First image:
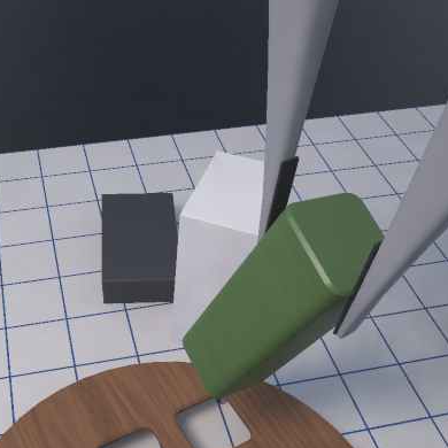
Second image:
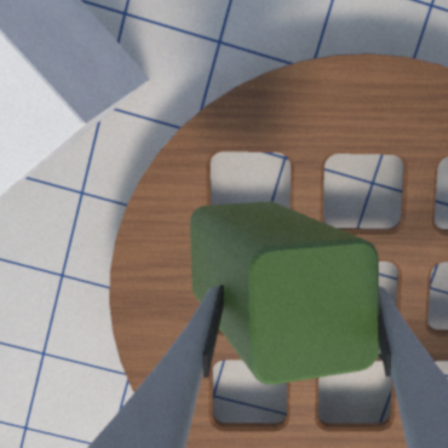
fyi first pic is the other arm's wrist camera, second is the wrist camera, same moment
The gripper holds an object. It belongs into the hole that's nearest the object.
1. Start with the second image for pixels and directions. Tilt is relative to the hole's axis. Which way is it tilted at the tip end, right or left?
left
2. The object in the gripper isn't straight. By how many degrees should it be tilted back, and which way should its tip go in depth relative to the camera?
14°, tip toward the camera
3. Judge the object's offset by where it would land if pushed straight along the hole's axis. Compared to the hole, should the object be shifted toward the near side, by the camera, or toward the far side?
Toward the near side, 3 mm.
